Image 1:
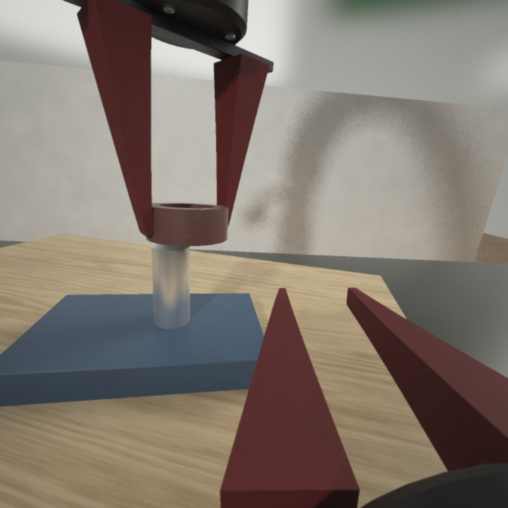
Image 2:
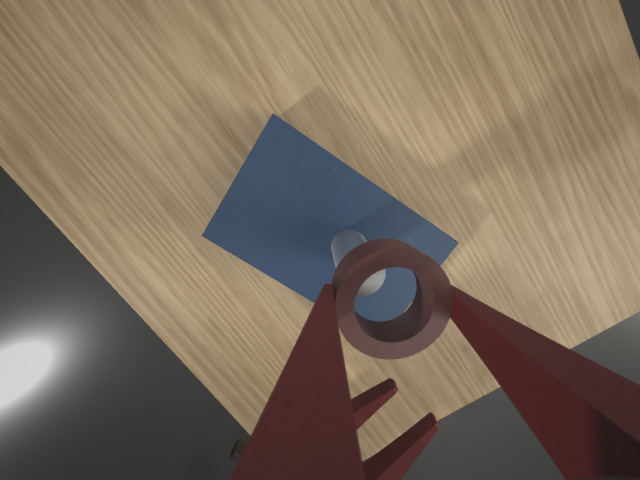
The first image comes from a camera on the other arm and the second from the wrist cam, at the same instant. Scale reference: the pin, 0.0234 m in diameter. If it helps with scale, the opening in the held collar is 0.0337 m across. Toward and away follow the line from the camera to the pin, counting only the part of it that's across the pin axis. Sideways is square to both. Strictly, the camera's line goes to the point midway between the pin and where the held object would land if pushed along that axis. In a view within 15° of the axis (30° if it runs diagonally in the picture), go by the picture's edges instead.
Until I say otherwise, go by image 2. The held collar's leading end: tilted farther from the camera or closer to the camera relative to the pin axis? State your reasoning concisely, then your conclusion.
Leading end at (382, 289)
20 mm back along its center line: (394, 305)
If it were straight, that would be at (393, 307)
The difference has a component of 1.3 px closer to the camera
At about 2.16 px/mm, that's 1.3 / 2.16 = 0.6 mm
Its tail end leans asin(0.6 / 20) = 2° that way, so its leading end points farther from the camera
=> Farther
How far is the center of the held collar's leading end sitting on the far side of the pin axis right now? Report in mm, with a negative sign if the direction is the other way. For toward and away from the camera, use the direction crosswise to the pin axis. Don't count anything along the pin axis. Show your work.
Image 2: leading end at (382, 289), pin at (362, 274)
Image 1: leading end at (188, 237), pin at (170, 245)
Let g be the gap along the axis, d the offset away from image 2's camera, and s the offset to the right in image 2
s ≈ 5.2 mm
In image 2 it looks 10.4 mm out along the axis: 0.38 g + 0.92 d - 0.04 s = 10.4
In image 1 it looks 4.8 mm out along the axis: 0.96 g - 0.15 d + 0.22 s = 4.8
Solving: g = 5.3 mm, d = 9.4 mm
=> +9.4
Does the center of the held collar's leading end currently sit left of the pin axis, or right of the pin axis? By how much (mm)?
5.2 mm right
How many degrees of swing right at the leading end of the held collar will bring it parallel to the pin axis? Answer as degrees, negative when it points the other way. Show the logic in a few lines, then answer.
Leading end at (382, 289)
20 mm back along its center line: (394, 305)
If it were straight, that would be at (393, 307)
The difference has a component of 2.0 px right
At about 2.41 px/mm, that's 2.0 / 2.41 = 0.8 mm
Its tail end leans asin(0.8 / 20) = 2° that way, so its leading end points left
=> +2
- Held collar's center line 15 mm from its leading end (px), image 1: (187, 214)
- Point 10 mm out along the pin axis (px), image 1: (170, 230)
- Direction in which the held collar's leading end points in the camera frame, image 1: [-0.05, 0.97, 0.24]
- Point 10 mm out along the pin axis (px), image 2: (365, 281)
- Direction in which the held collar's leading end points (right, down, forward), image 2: [-0.04, -0.21, 0.98]
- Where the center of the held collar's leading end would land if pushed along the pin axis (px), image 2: (379, 285)
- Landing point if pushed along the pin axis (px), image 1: (188, 245)
